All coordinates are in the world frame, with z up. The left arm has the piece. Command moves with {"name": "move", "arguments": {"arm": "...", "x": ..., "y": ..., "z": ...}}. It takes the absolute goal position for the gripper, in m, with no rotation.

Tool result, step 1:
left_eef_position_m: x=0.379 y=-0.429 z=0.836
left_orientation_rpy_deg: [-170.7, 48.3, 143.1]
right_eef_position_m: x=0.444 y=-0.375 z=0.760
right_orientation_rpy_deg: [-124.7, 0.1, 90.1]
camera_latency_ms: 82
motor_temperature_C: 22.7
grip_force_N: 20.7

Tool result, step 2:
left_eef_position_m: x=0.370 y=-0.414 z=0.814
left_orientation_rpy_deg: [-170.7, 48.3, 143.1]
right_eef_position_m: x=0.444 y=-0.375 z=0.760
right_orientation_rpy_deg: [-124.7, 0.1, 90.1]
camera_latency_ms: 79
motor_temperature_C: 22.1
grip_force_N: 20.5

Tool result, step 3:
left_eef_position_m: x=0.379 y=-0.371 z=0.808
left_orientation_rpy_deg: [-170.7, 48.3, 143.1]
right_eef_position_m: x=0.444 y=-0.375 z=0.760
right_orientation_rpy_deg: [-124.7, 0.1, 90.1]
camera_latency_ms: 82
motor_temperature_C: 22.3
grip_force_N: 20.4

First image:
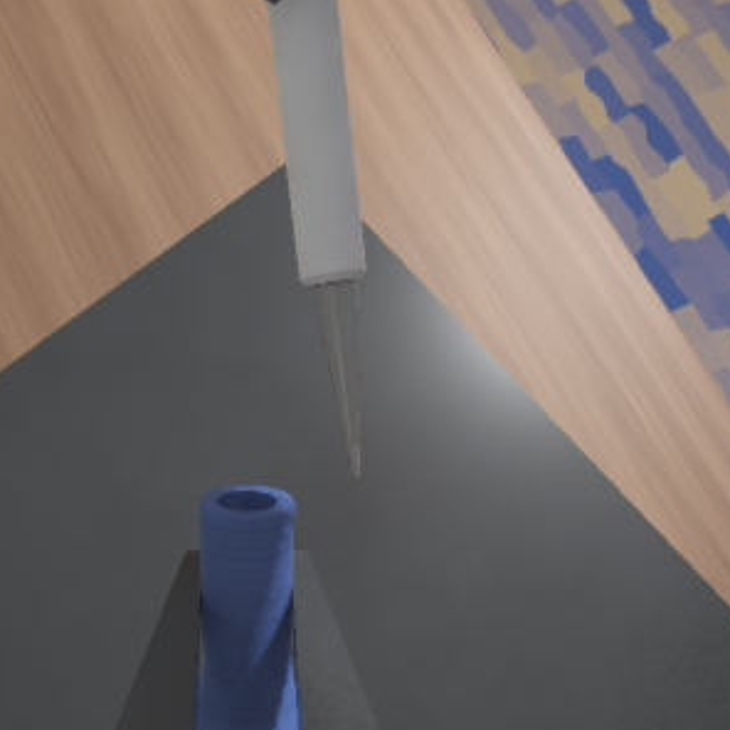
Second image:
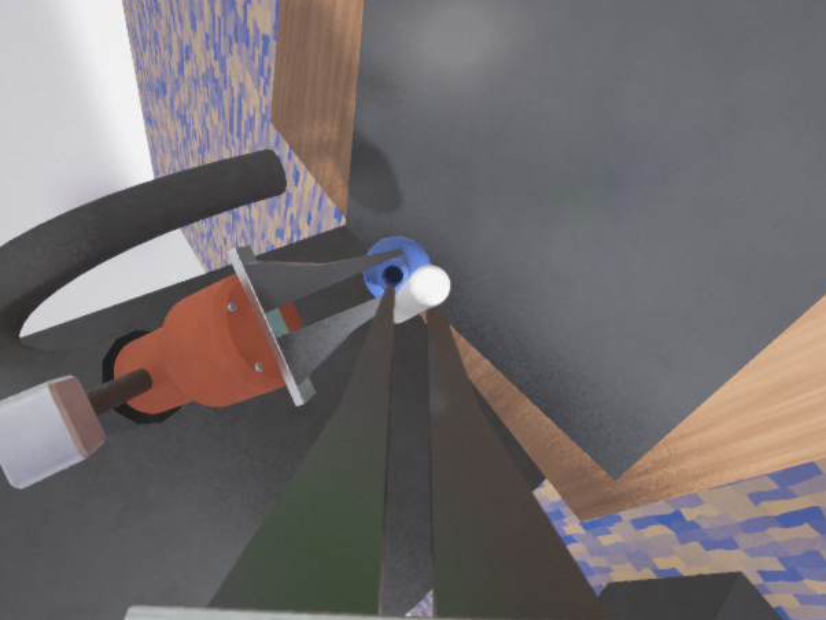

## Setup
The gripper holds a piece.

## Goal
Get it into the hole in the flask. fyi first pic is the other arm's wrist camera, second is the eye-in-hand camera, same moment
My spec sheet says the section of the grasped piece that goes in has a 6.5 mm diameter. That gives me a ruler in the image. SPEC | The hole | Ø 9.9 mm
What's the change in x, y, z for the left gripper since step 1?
x=0.000 y=0.058 z=-0.028
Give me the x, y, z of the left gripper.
x=0.379 y=-0.371 z=0.808
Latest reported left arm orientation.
[-170.7, 48.3, 143.1]
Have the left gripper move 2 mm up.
{"name": "move", "arguments": {"arm": "left", "x": 0.379, "y": -0.371, "z": 0.810}}
